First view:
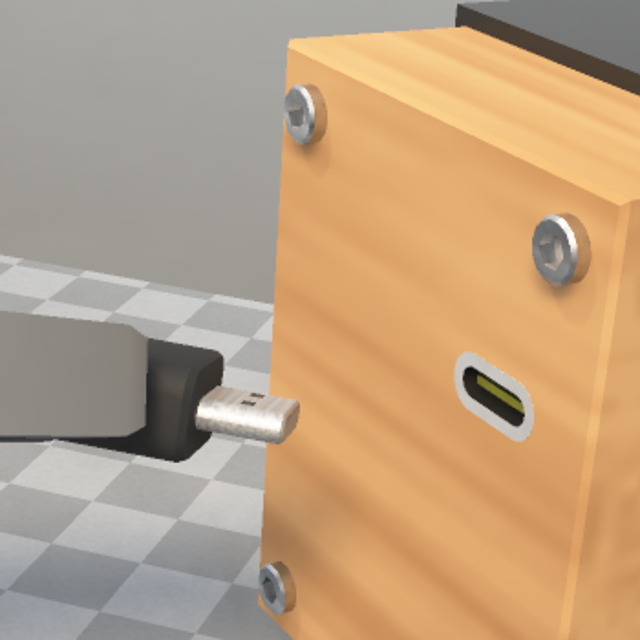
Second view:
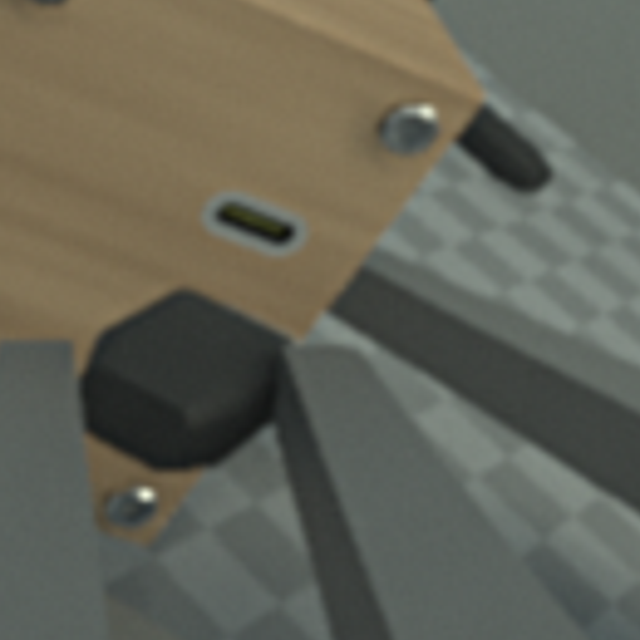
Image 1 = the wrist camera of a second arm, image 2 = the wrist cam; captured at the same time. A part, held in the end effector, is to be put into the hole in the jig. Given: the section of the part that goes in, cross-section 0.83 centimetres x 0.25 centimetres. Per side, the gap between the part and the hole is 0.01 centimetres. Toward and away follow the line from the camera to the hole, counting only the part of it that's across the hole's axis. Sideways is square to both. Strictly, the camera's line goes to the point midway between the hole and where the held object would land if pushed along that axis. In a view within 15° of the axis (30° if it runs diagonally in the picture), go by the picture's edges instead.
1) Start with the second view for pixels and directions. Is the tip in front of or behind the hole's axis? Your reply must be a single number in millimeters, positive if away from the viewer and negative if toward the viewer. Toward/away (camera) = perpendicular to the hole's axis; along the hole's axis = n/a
-2

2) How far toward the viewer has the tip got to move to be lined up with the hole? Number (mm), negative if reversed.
-2

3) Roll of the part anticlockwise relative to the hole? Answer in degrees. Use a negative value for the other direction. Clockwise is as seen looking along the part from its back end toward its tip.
13.6

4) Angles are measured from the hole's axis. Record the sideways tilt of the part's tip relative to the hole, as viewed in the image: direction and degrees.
Right, 23.3°

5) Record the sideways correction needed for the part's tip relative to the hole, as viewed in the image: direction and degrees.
Left, 23.3°

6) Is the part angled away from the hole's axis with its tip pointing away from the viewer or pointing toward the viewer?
Away

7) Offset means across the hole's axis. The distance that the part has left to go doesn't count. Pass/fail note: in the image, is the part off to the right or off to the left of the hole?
Off to the left

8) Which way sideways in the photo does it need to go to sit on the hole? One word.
right

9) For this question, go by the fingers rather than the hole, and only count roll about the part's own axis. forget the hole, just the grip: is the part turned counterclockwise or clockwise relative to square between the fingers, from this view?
clockwise

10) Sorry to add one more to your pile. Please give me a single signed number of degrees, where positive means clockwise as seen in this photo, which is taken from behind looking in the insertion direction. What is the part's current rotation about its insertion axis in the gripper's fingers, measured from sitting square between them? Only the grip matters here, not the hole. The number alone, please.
18.2
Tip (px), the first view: [291, 422]
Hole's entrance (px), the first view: [493, 396]
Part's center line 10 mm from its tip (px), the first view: [168, 399]
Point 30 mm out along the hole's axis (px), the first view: [161, 466]
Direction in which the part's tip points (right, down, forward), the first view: [0.98, 0.18, -0.07]
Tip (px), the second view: [256, 331]
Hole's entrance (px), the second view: [255, 223]
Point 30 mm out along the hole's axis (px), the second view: [341, 446]
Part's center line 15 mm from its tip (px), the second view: [190, 376]
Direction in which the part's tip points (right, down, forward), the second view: [0.49, -0.10, 0.87]
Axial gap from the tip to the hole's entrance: 17 mm
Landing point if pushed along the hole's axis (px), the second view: [215, 216]
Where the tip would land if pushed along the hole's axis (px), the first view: [464, 386]

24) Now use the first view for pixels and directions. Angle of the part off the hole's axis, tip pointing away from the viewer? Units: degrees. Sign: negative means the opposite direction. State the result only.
-36.0

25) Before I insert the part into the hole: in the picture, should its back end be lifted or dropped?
Dropped

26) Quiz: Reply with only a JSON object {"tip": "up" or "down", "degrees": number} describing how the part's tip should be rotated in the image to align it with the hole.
{"tip": "up", "degrees": 22.3}
